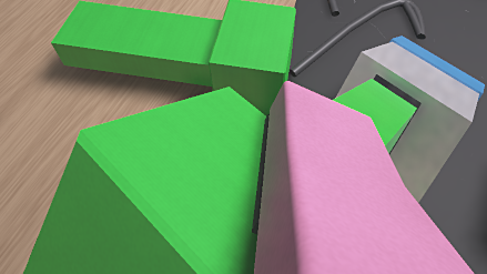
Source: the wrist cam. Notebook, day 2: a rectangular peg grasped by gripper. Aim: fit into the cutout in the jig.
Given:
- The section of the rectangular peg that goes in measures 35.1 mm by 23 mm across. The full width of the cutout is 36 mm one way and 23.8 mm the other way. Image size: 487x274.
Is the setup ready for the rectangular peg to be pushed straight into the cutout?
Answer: Yes. It's lined up and straight, so guide it straight in.
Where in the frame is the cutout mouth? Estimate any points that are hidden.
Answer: x=379, y=119
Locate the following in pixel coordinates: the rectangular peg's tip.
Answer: x=374, y=125
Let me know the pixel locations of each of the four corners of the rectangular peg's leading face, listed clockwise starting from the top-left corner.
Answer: x=371, y=78, x=417, y=108, x=377, y=171, x=336, y=140
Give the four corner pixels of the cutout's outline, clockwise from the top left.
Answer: x=376, y=73, x=421, y=103, x=382, y=165, x=341, y=134
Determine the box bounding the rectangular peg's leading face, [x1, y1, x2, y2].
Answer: [336, 78, 417, 171]
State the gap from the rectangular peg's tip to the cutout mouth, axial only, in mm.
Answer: 9.1 mm
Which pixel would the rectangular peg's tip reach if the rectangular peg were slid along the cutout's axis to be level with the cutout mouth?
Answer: x=380, y=120
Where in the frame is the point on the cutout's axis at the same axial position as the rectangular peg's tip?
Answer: x=374, y=124
